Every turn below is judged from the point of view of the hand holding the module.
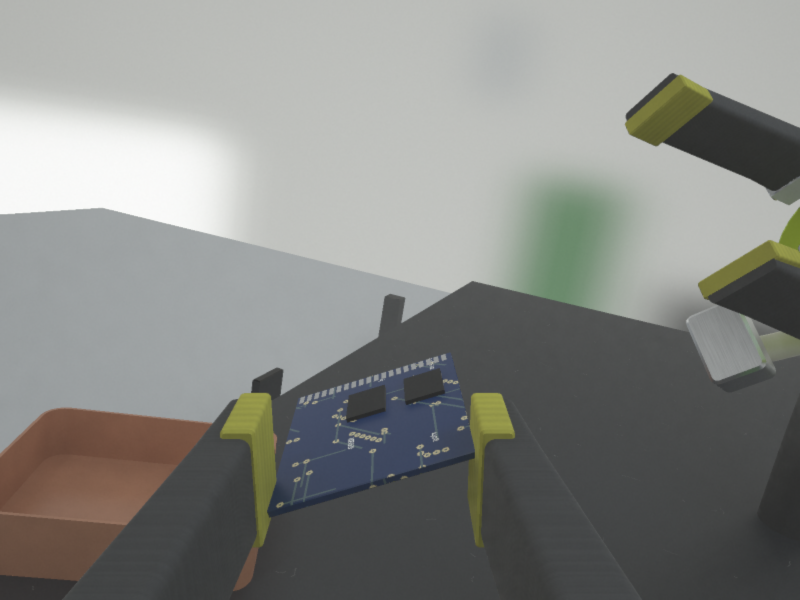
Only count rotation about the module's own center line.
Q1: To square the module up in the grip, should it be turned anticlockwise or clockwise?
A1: clockwise

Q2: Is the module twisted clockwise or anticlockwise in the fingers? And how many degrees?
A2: anticlockwise, 18°
